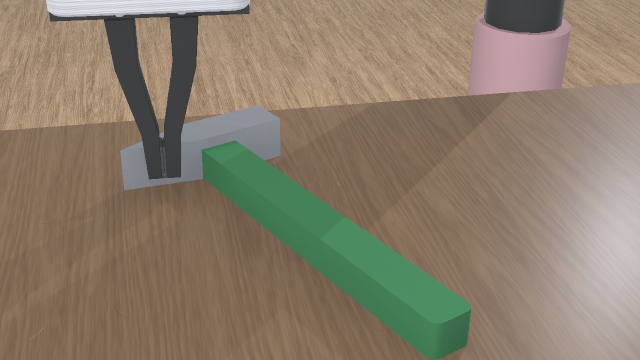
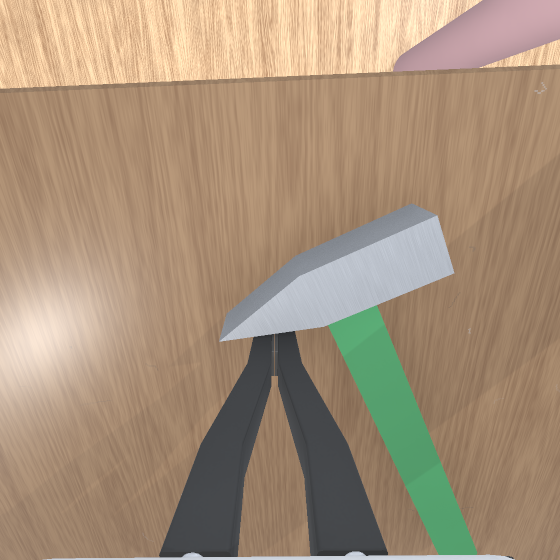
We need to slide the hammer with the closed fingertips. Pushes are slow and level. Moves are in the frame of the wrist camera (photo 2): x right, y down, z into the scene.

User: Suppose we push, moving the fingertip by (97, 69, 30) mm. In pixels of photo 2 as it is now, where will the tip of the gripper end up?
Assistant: (433, 442)

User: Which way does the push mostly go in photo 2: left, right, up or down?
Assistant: right

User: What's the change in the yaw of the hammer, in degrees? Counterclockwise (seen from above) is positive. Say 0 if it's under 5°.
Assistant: 17

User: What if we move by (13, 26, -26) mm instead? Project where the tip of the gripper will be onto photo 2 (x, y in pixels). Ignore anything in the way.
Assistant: (302, 406)

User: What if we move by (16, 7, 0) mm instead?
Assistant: (305, 351)
